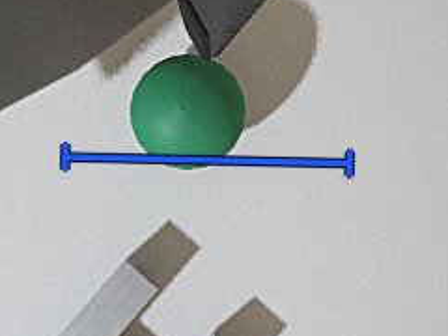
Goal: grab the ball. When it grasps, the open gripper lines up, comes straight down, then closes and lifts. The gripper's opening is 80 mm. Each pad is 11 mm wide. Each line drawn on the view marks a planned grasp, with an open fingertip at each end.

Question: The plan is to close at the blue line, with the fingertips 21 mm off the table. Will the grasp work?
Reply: No.
